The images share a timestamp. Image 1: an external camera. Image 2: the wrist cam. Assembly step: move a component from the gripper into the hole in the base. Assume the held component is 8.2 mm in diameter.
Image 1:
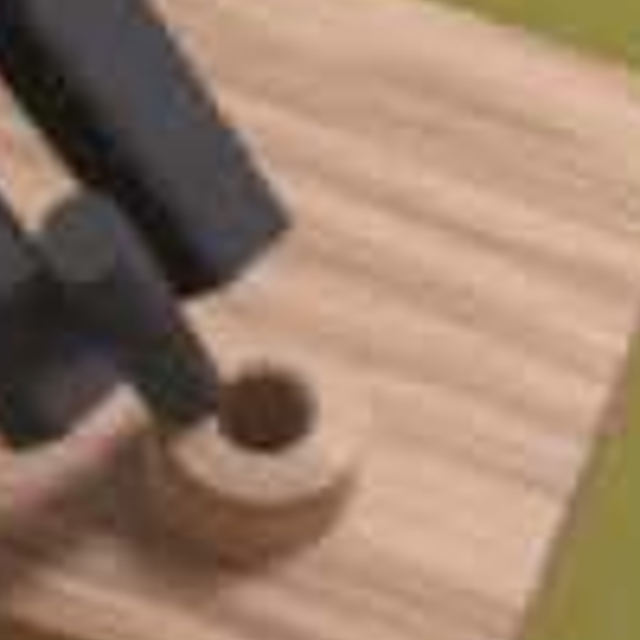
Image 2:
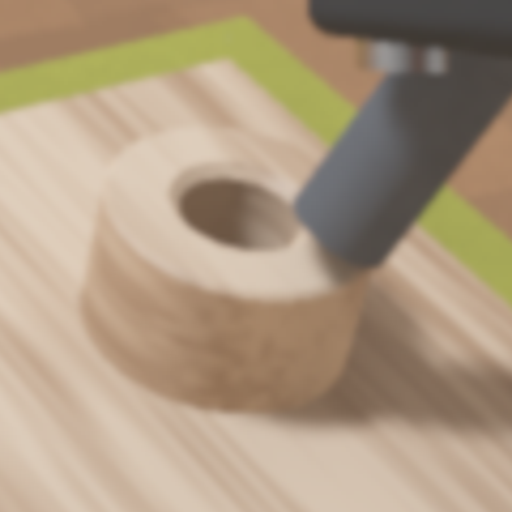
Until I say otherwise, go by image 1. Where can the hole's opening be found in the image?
(262, 408)

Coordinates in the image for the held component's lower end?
(182, 389)

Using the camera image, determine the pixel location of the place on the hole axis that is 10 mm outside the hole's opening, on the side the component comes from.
(273, 354)

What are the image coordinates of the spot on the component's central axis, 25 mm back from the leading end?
(137, 319)

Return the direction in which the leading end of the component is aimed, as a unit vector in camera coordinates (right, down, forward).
[0.24, 0.13, 0.96]

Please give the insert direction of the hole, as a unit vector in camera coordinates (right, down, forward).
[-0.02, 0.40, 0.92]

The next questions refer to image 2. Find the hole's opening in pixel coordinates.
(242, 205)

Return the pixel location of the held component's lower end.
(339, 230)

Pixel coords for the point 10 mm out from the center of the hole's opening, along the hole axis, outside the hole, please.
(269, 97)

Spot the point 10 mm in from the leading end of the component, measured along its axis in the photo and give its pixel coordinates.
(416, 128)

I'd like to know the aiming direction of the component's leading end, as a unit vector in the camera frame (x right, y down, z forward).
[-0.50, 0.77, 0.40]

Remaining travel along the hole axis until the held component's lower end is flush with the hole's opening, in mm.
2.5 mm

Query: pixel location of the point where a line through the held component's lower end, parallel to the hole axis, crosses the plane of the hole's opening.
(331, 257)

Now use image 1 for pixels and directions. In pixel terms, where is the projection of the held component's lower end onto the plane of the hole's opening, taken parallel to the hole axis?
(180, 402)

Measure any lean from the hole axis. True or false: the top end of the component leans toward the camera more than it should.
True

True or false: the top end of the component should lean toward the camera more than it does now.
False

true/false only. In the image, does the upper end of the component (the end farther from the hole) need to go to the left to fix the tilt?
false

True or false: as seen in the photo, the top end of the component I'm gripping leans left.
True

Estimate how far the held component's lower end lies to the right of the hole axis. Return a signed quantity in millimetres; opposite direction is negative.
-8.2

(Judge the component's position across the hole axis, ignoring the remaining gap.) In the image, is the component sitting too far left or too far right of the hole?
Left

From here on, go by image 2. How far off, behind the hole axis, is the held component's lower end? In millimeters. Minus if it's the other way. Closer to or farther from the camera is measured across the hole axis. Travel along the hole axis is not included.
-3.5

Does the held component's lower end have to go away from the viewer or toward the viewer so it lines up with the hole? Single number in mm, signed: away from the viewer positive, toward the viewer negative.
+3.5
